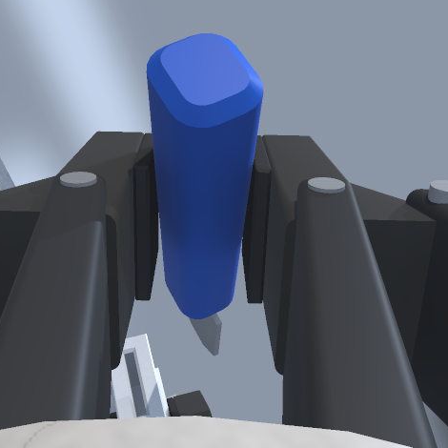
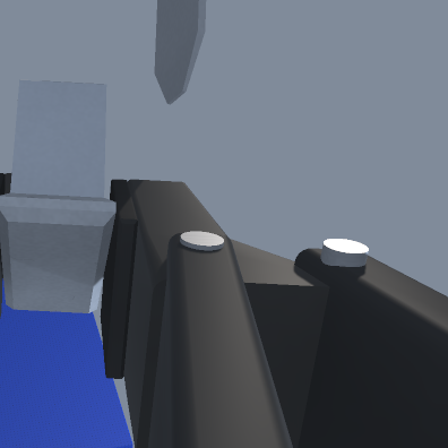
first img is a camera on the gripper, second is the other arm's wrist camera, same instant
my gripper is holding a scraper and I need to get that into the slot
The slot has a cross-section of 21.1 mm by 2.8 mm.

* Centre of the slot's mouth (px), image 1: [134, 381]
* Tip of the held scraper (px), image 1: [197, 333]
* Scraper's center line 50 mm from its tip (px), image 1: [200, 251]
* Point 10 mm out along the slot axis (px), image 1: [129, 361]
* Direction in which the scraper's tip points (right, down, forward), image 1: [0.01, 0.49, 0.87]
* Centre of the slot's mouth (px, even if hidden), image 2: [60, 141]
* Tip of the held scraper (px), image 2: [176, 98]
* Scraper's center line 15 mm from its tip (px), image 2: [179, 16]
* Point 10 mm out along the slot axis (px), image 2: [62, 92]
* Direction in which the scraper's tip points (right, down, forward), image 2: [-0.05, 0.99, -0.13]
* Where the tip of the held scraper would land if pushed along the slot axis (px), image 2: [177, 154]
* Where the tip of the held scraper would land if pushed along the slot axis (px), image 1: [200, 357]
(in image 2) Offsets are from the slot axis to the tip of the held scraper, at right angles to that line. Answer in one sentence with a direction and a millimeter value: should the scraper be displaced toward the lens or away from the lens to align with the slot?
It should be displaced 4.0 mm toward the lens.
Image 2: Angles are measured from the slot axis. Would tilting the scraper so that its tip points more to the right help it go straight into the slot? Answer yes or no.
yes
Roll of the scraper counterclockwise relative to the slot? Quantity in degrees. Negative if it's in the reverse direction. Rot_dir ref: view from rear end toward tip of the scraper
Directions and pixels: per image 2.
13
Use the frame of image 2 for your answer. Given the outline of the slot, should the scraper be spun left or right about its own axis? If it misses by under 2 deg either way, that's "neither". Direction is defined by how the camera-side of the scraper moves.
Left
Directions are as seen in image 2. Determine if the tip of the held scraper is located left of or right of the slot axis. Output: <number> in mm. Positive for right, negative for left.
19.5
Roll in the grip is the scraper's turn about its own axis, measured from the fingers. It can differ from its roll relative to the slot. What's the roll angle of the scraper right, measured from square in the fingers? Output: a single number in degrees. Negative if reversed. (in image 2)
29
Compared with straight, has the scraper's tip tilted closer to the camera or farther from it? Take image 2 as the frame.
Farther from the camera.
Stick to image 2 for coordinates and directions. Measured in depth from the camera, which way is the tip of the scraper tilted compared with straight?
Away from the camera
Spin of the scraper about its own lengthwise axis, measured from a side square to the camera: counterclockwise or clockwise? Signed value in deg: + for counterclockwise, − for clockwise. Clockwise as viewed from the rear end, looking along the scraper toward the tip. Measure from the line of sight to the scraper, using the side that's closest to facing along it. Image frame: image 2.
22
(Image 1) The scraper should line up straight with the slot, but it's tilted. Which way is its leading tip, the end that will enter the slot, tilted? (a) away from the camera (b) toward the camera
a
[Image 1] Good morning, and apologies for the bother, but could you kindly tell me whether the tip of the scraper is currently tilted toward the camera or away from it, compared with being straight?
Away
